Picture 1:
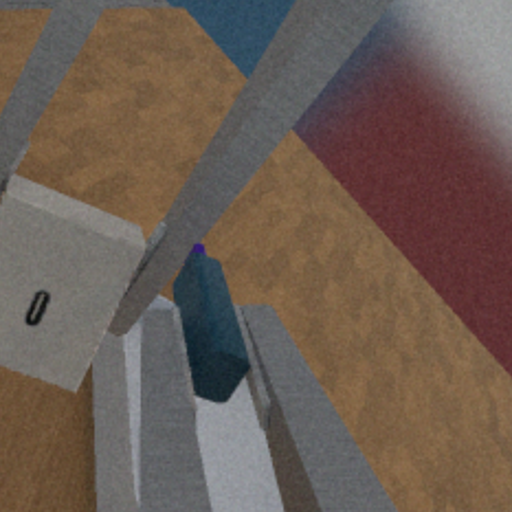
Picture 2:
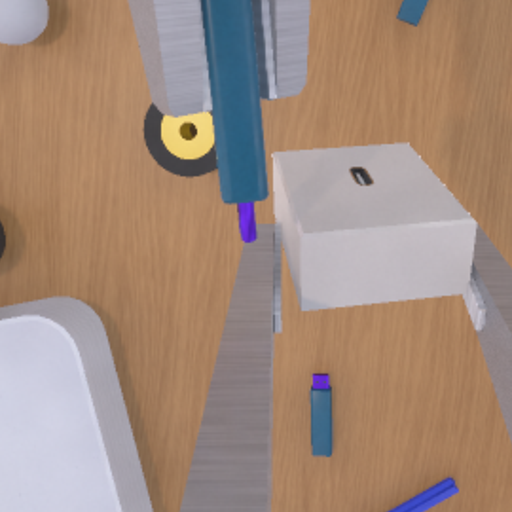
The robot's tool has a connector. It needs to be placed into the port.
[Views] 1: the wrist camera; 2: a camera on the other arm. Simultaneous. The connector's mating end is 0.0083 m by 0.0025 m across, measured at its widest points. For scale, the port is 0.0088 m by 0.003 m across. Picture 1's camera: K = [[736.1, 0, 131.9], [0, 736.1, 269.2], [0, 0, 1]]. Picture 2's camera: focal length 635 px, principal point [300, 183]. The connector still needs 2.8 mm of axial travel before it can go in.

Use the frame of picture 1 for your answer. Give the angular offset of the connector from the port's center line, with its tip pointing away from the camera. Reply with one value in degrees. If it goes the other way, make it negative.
-8.7
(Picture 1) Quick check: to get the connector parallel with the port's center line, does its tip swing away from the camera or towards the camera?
Away
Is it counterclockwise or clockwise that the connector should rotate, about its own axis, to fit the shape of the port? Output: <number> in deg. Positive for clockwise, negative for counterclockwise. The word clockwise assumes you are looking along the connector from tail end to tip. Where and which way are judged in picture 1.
0.2
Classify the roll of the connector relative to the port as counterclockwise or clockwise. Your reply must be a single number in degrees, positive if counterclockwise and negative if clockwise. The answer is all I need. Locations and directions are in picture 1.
0.2
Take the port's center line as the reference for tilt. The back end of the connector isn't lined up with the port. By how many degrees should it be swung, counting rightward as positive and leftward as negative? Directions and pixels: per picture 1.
+2.7°
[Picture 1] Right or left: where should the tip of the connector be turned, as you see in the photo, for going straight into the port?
left
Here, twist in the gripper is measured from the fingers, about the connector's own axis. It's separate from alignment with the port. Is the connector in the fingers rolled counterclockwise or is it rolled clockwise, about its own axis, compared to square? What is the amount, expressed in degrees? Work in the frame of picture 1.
Clockwise, 26.5 degrees
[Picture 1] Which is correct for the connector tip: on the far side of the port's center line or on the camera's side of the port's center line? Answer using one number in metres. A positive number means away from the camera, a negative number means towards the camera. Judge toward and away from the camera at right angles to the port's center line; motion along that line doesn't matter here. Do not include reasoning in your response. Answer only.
-0.008
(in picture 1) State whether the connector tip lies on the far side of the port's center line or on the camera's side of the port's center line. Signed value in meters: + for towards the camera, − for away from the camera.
0.008
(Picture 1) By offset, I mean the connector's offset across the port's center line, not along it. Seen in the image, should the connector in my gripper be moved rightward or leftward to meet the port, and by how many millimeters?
Leftward, 35 mm
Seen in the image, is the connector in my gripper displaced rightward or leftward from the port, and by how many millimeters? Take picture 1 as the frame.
Rightward, 35 mm
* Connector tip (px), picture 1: [192, 258]
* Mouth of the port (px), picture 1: [37, 308]
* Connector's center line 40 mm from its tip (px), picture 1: [219, 374]
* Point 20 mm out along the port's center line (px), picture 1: [32, 350]
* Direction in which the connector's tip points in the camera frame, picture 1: [-0.04, -0.50, 0.86]
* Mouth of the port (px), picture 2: [361, 176]
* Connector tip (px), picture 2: [248, 233]
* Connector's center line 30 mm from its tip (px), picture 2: [229, 49]
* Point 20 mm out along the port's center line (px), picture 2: [364, 82]
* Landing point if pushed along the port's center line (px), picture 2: [248, 248]
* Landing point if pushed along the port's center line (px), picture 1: [190, 253]
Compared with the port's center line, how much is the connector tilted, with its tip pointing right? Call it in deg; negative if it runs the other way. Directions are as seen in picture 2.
3.8
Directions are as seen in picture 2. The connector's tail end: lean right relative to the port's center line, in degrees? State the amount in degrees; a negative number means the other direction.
-3.8
